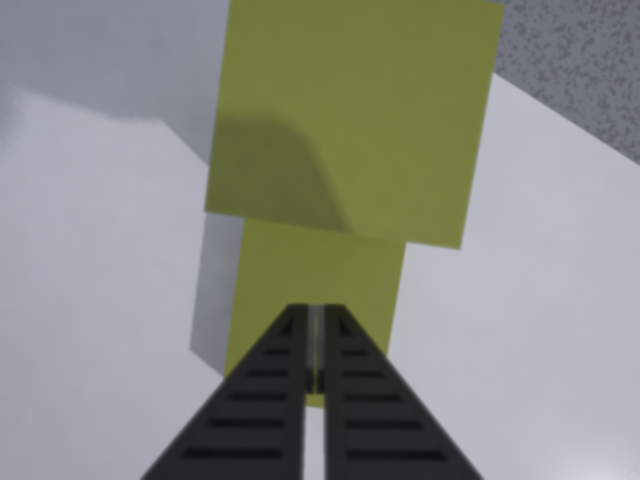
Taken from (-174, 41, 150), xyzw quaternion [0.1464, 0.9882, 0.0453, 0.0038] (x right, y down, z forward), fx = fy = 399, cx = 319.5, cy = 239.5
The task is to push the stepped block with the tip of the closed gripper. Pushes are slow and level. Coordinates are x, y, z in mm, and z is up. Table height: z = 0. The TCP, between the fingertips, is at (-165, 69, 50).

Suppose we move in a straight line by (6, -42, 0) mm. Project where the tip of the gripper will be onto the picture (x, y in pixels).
(242, 167)

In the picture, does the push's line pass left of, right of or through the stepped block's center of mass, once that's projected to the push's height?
Left of it

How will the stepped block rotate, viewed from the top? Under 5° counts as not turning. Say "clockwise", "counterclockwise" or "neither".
clockwise

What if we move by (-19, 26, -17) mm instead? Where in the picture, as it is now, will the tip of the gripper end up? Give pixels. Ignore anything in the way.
(400, 363)

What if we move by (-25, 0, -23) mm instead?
(391, 274)

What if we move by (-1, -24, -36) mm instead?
(298, 221)

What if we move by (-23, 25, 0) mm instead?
(427, 380)

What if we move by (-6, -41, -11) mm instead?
(294, 159)

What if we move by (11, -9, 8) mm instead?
(261, 303)

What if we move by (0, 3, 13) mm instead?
(319, 345)
